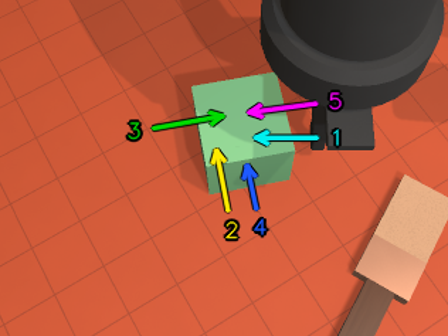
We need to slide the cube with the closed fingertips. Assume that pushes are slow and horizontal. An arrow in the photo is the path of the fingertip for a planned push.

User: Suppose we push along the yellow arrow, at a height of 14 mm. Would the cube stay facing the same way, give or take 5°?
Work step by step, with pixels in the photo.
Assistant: The push goes from (228, 210) to (216, 150).
In the photo, it goes mostly up.
The center of mass is at (241, 134). Projected to the push's height, it's at (241, 142).
The push's line passes left of the center of mass.
Pushing up, left of the center of mass, turns it clockwise.
Answer: No
